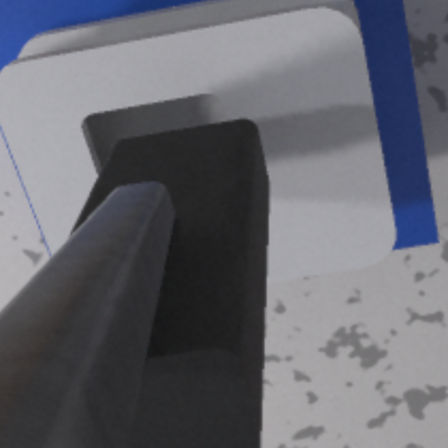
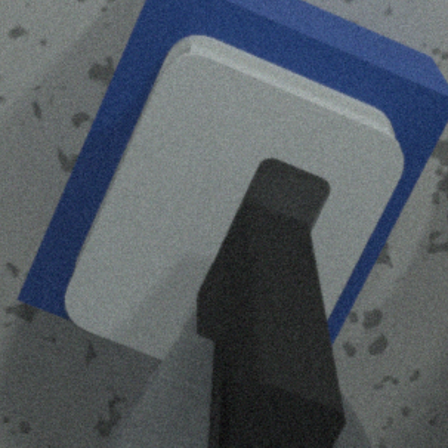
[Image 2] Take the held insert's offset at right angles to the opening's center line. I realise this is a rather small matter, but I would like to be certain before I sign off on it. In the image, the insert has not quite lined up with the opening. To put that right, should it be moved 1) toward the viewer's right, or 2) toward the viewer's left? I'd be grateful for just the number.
1
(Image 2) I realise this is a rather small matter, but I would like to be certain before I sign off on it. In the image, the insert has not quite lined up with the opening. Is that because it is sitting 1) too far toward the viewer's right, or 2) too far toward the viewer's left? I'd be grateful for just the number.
2
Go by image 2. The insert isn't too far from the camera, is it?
Yes, it is.
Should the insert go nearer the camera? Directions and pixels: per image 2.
Yes
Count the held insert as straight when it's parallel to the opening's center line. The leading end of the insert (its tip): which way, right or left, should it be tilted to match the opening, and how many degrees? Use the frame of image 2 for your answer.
Right, 2°
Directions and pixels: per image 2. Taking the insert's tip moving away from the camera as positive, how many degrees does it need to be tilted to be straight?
3°
